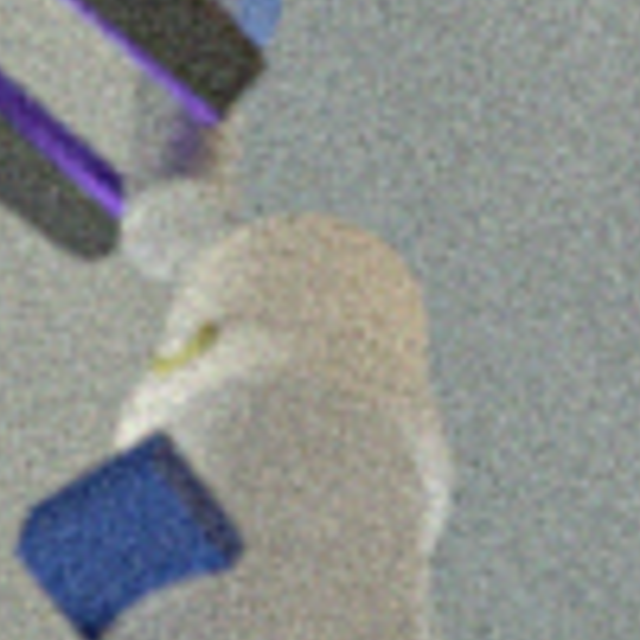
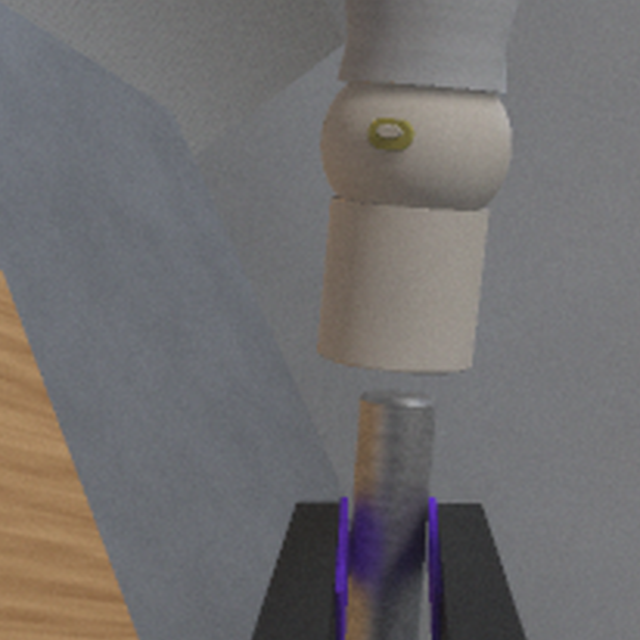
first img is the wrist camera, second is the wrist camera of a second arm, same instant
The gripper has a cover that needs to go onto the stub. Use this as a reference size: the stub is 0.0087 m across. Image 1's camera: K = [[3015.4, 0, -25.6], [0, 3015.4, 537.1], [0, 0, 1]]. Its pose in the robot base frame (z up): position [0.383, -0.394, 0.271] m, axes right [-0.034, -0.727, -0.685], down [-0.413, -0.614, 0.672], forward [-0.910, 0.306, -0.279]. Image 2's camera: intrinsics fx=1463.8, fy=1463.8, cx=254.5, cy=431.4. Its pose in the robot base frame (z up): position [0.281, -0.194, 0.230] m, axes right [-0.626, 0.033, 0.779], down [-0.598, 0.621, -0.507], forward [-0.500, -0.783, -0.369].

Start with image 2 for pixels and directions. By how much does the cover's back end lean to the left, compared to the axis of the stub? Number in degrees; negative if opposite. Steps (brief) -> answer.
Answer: Leading end at (393, 359)
30 mm back along its center line: (420, 100)
If it were straight, that would be at (412, 100)
The difference has a component of 7.6 px to the right
At about 8.76 px/mm, that's 7.6 / 8.76 = 0.9 mm
Its back end leans asin(0.9 / 30) = 2° that way, so its leading end points to the left
Answer: -2

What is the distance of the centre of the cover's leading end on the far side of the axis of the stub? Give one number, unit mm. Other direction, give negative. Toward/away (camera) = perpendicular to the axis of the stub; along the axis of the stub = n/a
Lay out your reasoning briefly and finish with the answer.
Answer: Image 2: leading end at (393, 359), stub at (398, 394)
Image 1: leading end at (299, 331), stub at (180, 237)
Let g be the gap along the axis, d the offset away from image 2's camera, and s the offset to the right in image 2
s ≈ -0.8 mm
In image 2 it looks 4.1 mm out along the axis: 0.99 g + 0.12 d = 4.1
In image 1 it looks 9.0 mm across the axis (right is positive): 0.8 d - 0.61 s = 9.0
Solving: g = 2.9 mm, d = 10.6 mm
Answer: 10.6

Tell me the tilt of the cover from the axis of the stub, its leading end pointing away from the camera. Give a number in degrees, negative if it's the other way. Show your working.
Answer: If it were straight, the cover would be seen about 84° from end-on
It's seen about 81° from end-on
Its back end leans 84 - 81 = 3° nearer to the camera, so its leading end points further from the camera
Answer: 3

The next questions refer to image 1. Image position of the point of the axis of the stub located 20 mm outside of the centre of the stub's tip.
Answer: (175, 344)

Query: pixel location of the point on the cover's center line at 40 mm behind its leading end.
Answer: (268, 572)

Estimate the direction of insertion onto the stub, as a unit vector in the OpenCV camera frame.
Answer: [0.08, -0.44, 0.89]

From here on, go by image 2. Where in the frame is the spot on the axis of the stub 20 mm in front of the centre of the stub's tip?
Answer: (411, 213)

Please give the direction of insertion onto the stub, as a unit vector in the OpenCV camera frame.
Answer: [-0.06, 0.99, 0.16]

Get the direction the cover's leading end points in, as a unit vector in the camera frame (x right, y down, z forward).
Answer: [-0.08, 0.97, 0.22]

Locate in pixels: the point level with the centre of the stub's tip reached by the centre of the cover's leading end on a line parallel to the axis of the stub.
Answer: (392, 382)

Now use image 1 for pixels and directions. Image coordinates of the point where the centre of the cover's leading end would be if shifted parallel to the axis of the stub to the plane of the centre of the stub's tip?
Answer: (298, 316)

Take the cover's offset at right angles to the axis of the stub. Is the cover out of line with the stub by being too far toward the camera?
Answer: No
